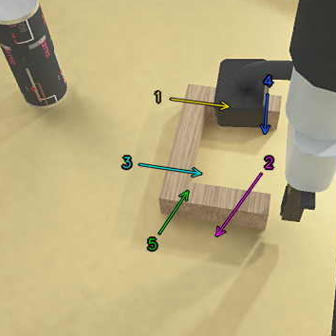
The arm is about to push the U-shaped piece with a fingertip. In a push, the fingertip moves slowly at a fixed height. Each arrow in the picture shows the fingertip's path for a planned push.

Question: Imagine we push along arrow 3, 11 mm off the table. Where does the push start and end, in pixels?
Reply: From (139, 164) to (200, 173)

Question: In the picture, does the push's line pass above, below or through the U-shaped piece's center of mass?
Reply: Below it

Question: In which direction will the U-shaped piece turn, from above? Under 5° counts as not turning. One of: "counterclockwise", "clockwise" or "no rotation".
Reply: counterclockwise
